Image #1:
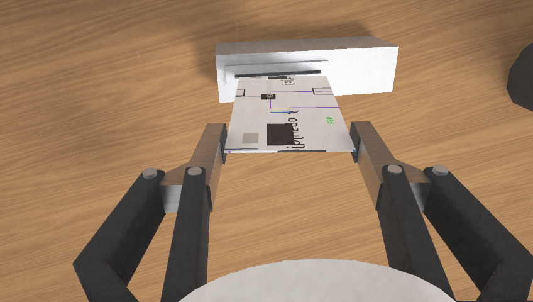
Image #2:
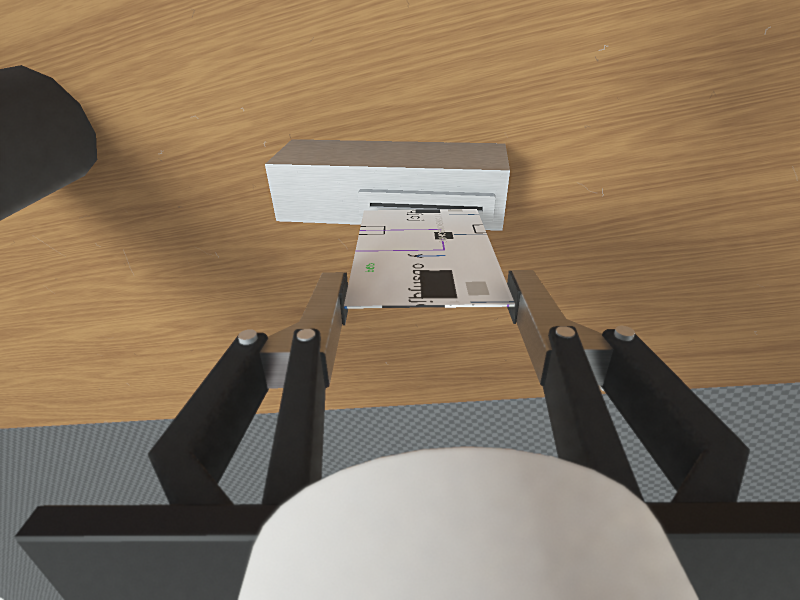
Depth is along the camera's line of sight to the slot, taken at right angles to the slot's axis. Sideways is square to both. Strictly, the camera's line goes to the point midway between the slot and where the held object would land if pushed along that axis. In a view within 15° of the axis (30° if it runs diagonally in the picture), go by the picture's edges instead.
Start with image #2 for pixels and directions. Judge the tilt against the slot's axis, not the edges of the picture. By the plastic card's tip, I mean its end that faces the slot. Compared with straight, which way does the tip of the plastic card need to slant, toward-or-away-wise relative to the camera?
Toward the camera

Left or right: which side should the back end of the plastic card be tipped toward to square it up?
Left

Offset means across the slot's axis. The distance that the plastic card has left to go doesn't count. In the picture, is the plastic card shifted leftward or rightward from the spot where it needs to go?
It's shifted leftward.

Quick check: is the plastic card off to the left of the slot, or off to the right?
It's off to the left.
